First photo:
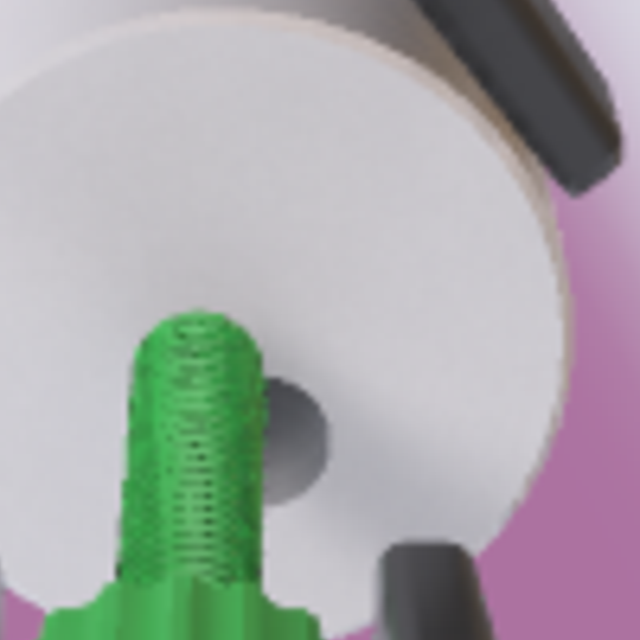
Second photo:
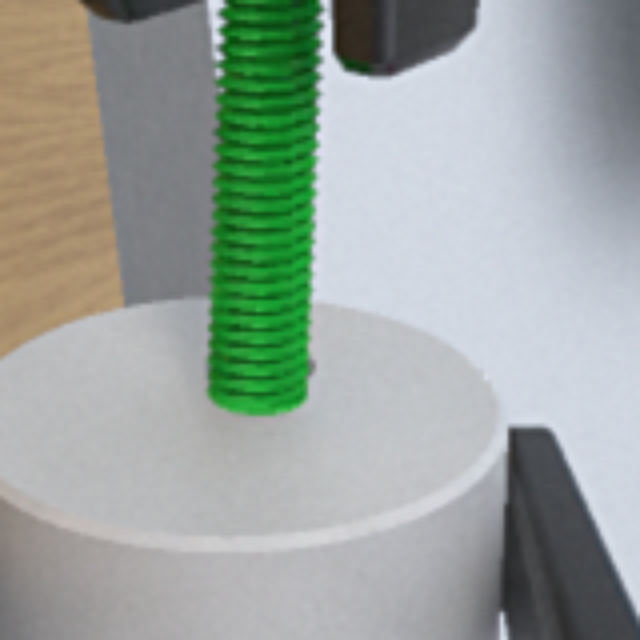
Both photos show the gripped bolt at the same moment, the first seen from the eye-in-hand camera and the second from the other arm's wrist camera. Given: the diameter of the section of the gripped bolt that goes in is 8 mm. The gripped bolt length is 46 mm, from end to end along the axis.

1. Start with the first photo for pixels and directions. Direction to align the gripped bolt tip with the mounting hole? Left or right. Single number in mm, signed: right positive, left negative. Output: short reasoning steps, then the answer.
Tip at (198, 367), mounting hole at (258, 442)
Gap along the axis ≈ 0.4 mm
Pushed straight in, it lands at (198, 364)
Its miss has a component of 62.4 px left
Scale that way ≈ 16.79 px/mm
Offset = 62.4 / 16.79 = 3.7 mm
Answer: 3.7
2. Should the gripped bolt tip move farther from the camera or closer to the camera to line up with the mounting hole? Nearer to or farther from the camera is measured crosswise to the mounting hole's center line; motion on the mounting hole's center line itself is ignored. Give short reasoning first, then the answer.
The first photo: tip at (198, 367), mounting hole at (258, 442)
The second photo: tip at (257, 396), mounting hole at (260, 366)
Let g be the gap along the axis, d the offset away from the first photo's camera, and s the offset to the right in the first photo
s ≈ -3.7 mm
In the first photo it looks -4.3 mm out along the axis: 0.44 g + 0.9 d + 0.02 s = -4.3
In the second photo it looks -2.3 mm out along the axis: 0.9 g + 0.33 d + 0.27 s = -2.3
Solving: g = 0.3 mm, d = -4.9 mm
Answer: farther
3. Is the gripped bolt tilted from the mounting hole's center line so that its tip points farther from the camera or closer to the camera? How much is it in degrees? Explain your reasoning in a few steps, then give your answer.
Tip at (198, 367)
20 mm back along its center line: (190, 547)
If it were straight, that would be at (189, 525)
The difference has a component of 22.2 px farther from the camera
At about 16.96 px/mm, that's 22.2 / 16.96 = 1.3 mm
Its rear end leans asin(1.3 / 20) = 4° that way, so its tip points closer to the camera
Answer: closer, 4 degrees
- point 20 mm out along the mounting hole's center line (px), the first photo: (255, 607)
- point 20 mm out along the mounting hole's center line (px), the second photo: (260, 127)
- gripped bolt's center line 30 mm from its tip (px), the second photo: (271, 12)
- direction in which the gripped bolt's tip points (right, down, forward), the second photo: [-0.04, 0.97, 0.24]
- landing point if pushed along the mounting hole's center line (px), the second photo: (257, 401)
